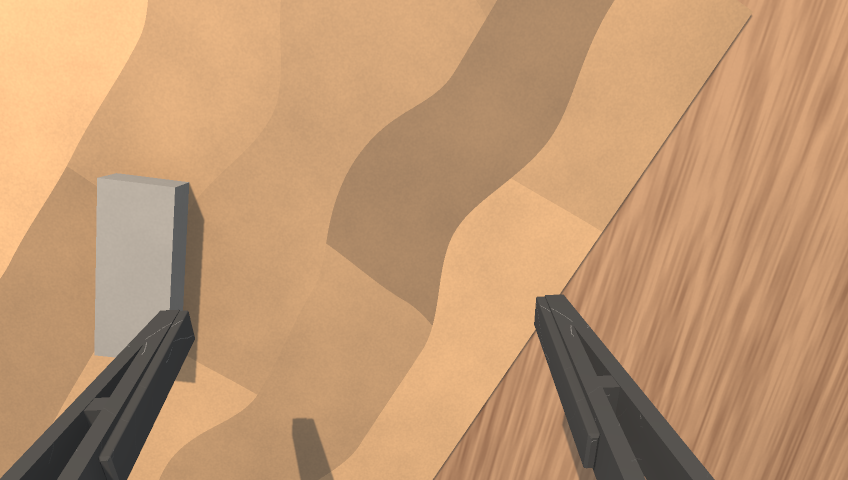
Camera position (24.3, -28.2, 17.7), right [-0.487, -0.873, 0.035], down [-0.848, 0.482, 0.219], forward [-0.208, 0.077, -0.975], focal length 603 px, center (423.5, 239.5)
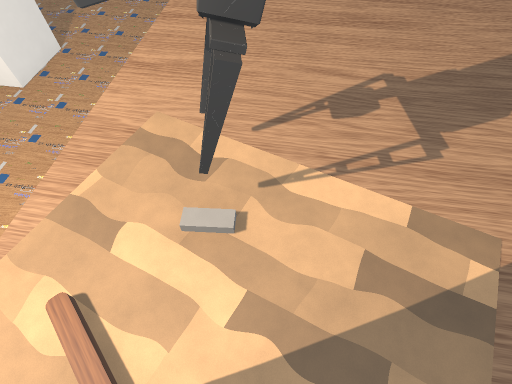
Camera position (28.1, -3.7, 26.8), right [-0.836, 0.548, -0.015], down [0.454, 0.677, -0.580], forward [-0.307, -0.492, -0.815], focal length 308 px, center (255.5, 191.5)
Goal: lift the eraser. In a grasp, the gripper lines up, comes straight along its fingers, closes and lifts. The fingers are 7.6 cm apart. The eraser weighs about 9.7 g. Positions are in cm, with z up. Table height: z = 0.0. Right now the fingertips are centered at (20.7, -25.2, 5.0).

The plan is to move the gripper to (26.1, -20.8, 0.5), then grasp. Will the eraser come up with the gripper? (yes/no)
yes
